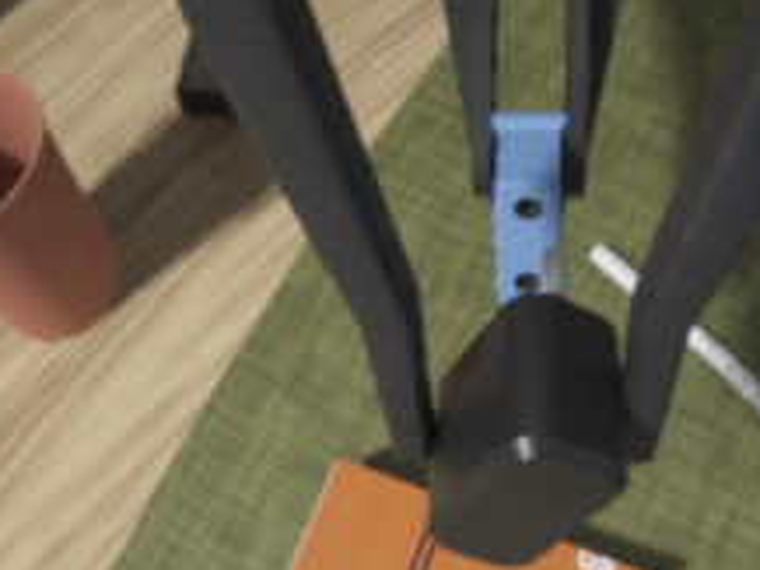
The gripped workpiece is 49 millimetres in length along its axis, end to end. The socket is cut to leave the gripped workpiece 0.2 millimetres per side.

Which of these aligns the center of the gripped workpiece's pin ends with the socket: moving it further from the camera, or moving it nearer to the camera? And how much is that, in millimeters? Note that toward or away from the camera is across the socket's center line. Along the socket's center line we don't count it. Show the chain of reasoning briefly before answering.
Leading end at (525,286), socket at (527,247)
Gap along the axis ≈ 14.9 mm
Pushed straight in, it lands at (526,233)
Its miss has a component of 13.1 px nearer to the camera
Scale that way ≈ 3.92 px/mm
Offset = 13.1 / 3.92 = 3.3 mm
So: 3.3 mm further
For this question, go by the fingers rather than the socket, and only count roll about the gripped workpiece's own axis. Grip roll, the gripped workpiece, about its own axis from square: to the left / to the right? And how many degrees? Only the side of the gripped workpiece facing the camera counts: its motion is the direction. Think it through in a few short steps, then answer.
Across its leading end, its midline runs from (515,282) to (535,291)
Square in the fingers, that would run from (513,286) to (537,286)
So it's rolled about 31° to the right
So: 31° right
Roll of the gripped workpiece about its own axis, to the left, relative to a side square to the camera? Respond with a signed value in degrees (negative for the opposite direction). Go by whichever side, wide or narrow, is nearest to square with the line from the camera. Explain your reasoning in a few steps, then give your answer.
Across its leading end, its midline runs from (515,282) to (535,291)
Square to the camera, that would run from (513,286) to (537,286)
So it's rolled about 31° to the right
So: -31
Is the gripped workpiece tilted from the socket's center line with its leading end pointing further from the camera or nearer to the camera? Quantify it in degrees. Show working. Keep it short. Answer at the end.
Leading end at (525,286)
30 mm back along its center line: (524,415)
If it were straight, that would be at (522,415)
The difference has a component of 0.3 px nearer to the camera
At about 3.94 px/mm, that's 0.3 / 3.94 = 0.1 mm
Its back end leans asin(0.1 / 30) = 0° that way
So: 0°
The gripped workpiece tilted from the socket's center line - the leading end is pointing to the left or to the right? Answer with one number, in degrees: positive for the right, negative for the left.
-1
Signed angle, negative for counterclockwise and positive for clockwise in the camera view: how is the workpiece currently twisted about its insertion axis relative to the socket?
31°
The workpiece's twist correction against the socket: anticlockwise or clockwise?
The twist correction is anticlockwise.
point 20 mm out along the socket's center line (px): (526,319)
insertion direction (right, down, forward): [0.02, -0.81, 0.58]
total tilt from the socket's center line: 1°
